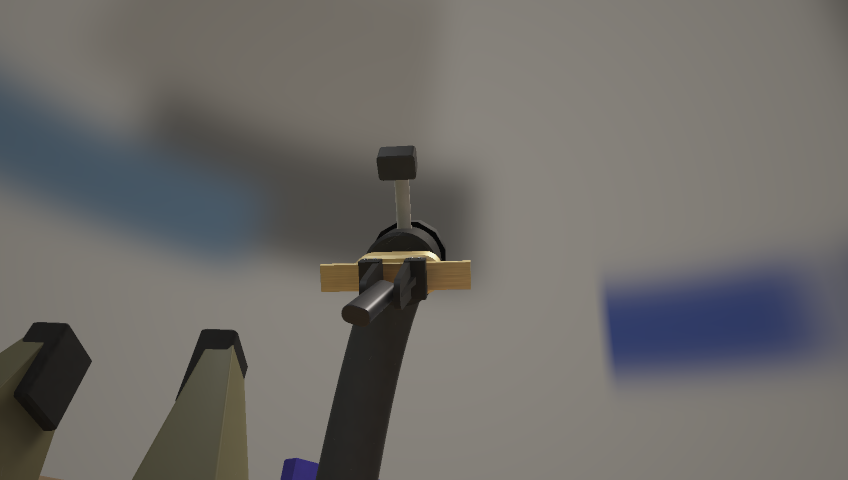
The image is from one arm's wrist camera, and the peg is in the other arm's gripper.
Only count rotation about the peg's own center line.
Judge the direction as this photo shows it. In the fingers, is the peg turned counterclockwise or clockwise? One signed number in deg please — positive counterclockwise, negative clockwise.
-18.9

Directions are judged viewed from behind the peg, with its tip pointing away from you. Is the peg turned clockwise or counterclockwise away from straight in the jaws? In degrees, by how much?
counterclockwise, 18.9 deg

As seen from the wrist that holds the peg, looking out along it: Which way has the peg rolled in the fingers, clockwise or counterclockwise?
counterclockwise

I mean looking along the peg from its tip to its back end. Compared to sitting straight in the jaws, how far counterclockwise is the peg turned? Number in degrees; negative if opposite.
-18.9
